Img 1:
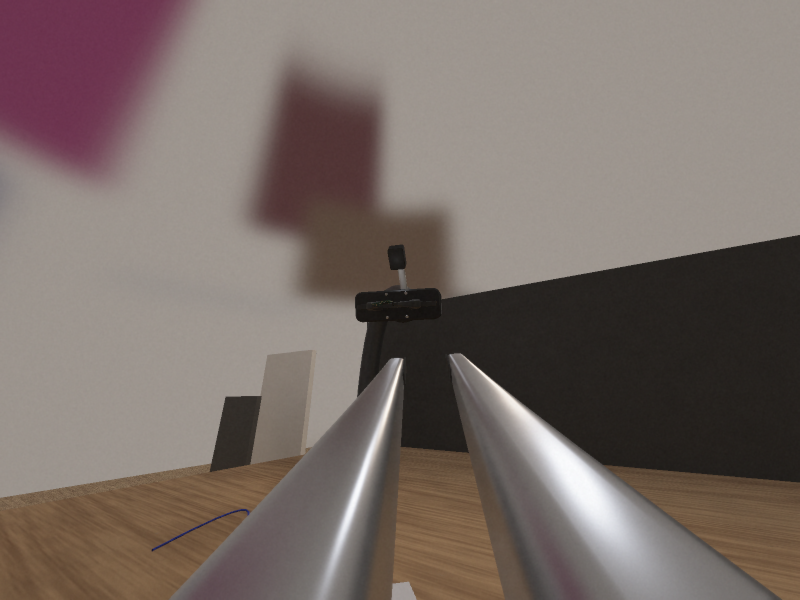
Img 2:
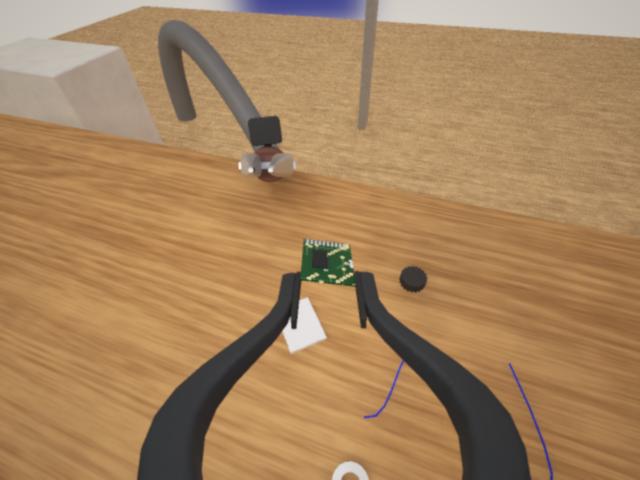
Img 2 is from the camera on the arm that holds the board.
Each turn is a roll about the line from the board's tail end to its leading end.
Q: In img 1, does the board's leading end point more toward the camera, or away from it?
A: toward
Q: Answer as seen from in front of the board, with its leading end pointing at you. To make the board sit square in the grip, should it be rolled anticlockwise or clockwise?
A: clockwise
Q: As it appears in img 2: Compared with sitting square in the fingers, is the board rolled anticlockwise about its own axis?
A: no
